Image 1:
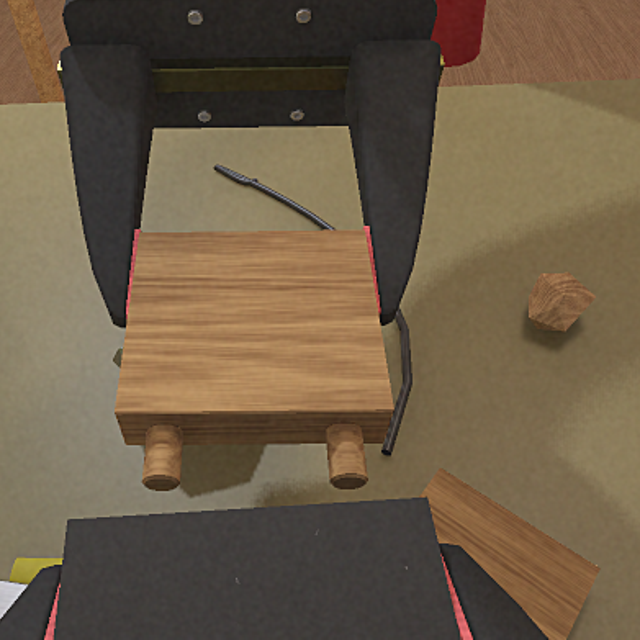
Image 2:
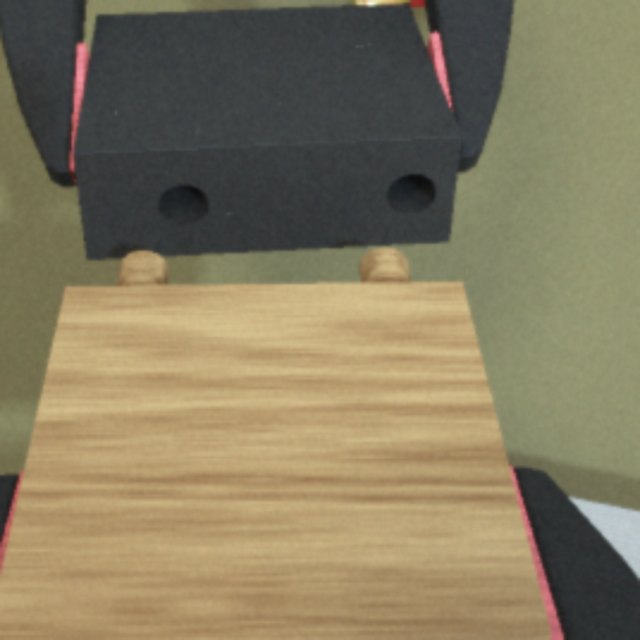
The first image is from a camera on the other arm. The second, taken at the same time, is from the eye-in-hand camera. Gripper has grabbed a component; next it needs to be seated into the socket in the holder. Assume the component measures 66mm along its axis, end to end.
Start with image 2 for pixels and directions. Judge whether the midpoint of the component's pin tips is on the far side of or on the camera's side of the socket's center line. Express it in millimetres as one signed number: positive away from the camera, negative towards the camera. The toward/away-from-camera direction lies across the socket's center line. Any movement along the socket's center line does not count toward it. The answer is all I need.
4.2

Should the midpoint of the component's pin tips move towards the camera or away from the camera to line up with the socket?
towards

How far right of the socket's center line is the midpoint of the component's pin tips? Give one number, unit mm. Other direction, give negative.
-7.3

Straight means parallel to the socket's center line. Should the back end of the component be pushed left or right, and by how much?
Right, 3°

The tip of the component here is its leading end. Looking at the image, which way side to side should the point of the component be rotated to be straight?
Left

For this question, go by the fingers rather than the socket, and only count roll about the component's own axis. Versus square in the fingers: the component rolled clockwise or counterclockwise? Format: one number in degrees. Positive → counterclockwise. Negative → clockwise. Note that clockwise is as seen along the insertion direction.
0
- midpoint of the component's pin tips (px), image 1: (254, 484)
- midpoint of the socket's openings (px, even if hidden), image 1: (223, 531)
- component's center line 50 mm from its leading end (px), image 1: (252, 296)
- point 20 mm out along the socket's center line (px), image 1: (220, 436)
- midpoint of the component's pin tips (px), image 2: (263, 265)
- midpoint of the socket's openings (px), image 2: (298, 199)
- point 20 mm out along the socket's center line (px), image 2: (309, 280)
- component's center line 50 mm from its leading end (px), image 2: (267, 543)
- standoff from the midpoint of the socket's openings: 11.0 mm
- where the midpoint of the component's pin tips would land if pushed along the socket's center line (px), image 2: (260, 222)
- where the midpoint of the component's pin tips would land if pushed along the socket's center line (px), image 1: (258, 537)

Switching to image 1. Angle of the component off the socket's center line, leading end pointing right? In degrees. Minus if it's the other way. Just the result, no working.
-3

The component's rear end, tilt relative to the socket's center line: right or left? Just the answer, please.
right

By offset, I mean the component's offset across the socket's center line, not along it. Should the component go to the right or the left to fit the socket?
It should go to the left.

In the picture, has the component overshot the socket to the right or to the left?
It has overshot to the right.

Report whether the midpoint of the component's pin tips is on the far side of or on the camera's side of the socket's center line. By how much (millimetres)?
far side, 4.8 mm

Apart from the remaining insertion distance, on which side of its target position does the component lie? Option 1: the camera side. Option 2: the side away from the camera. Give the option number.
2
